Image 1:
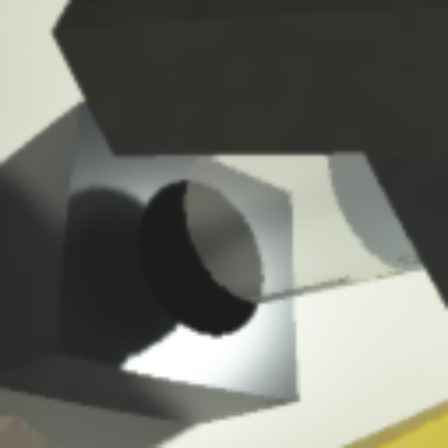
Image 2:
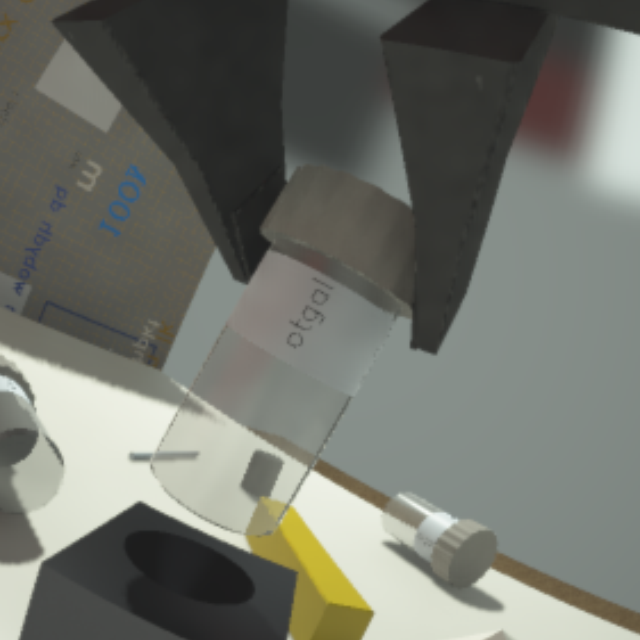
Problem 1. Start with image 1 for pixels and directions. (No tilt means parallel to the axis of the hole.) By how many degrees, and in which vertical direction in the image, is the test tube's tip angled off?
5° up

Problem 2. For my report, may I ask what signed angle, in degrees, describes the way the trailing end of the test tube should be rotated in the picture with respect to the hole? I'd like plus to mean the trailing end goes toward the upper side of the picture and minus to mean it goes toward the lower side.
+5°

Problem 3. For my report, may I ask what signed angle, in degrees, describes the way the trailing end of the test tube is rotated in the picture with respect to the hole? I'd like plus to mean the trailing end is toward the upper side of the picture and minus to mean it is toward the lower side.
-5°

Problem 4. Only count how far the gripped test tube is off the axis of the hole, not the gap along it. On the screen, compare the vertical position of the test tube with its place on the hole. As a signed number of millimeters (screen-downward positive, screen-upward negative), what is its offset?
-2.9 mm

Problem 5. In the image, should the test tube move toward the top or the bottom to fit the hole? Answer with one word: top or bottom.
bottom

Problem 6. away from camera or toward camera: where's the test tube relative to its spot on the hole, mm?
toward camera, 3.0 mm

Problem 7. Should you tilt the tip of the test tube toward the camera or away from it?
toward

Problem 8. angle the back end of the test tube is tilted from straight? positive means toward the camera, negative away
+5°

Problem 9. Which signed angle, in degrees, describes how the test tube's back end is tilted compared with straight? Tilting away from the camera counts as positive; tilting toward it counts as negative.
-5°
